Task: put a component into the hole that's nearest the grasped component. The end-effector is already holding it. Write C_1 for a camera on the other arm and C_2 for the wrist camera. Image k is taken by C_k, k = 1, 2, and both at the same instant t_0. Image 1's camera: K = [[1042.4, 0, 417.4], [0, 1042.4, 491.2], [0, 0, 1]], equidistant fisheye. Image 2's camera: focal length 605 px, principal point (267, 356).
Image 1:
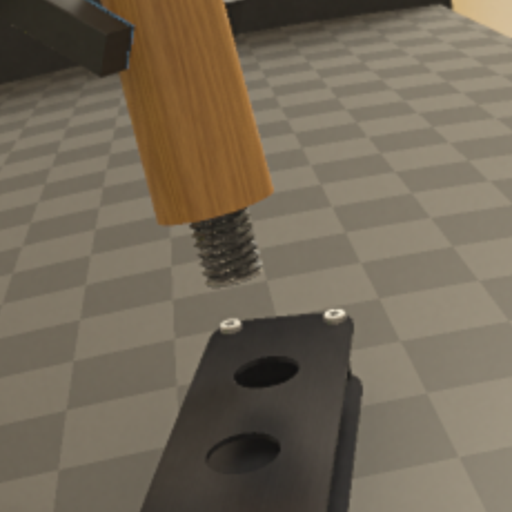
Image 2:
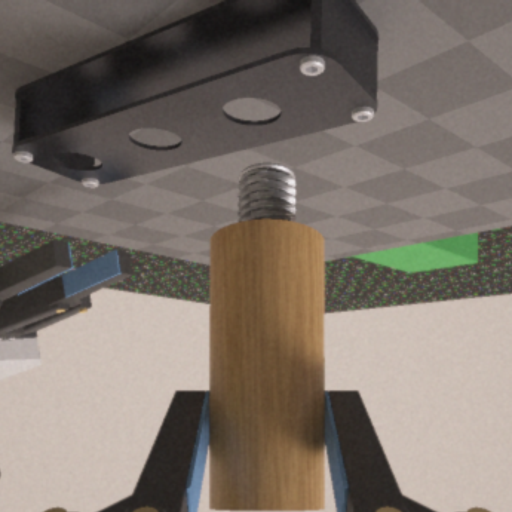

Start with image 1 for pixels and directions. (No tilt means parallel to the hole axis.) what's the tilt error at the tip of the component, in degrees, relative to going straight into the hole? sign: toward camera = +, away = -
+7°
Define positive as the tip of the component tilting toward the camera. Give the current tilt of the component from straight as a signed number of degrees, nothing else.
7
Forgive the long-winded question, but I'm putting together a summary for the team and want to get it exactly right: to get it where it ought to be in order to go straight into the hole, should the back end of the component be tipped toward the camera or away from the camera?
Toward
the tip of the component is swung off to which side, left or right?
right
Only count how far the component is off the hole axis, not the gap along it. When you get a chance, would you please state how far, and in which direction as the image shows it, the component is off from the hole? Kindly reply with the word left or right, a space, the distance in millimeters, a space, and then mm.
left 3 mm
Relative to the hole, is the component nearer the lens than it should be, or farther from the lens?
Farther
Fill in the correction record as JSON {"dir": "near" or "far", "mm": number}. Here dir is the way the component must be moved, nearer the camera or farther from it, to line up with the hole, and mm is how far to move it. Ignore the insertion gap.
{"dir": "near", "mm": 11}
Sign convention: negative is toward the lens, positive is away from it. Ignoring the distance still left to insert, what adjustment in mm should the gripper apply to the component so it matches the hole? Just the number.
-11
